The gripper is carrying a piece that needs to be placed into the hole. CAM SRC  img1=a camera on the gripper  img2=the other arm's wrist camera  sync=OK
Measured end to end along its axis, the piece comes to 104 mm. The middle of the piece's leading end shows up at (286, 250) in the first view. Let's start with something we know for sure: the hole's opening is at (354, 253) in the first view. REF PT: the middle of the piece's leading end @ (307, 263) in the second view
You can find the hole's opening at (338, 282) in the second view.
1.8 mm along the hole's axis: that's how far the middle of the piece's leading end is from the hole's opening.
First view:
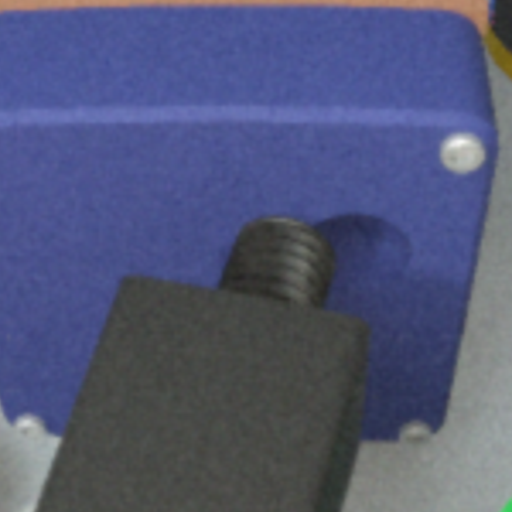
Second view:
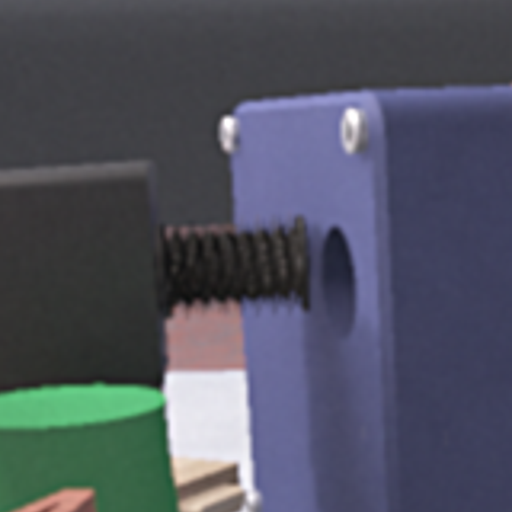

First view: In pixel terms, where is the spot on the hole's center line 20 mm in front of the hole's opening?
(356, 358)

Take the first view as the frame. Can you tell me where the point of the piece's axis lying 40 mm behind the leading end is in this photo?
(212, 474)

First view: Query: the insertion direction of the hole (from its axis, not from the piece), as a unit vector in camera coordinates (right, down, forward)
[0.04, -0.87, 0.49]

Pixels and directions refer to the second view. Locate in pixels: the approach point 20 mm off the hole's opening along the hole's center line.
(208, 292)

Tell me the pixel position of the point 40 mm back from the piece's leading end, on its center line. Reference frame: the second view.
(46, 277)

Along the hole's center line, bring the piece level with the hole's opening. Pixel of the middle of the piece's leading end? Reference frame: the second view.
(317, 262)

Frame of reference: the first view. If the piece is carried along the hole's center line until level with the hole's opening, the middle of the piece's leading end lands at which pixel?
(286, 241)

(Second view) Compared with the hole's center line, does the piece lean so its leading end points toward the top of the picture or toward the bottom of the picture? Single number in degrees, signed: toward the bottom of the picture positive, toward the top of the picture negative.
1.1

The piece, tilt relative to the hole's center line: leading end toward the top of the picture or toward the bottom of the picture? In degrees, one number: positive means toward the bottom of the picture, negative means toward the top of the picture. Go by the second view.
1.1

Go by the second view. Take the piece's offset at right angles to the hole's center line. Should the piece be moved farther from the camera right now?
No

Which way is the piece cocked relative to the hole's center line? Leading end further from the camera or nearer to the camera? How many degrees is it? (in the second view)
Nearer, 12.8°

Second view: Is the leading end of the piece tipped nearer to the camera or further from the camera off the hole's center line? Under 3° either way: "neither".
Nearer

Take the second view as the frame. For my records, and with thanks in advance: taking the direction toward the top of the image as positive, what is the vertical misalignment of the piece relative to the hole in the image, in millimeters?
+3.4 mm
